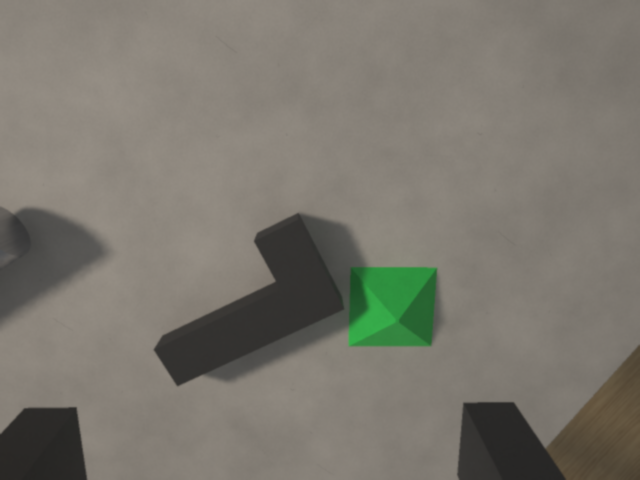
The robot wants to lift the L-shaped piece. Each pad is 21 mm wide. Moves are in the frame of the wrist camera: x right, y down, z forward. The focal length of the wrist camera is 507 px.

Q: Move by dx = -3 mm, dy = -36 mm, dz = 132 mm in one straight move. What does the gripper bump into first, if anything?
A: Nothing
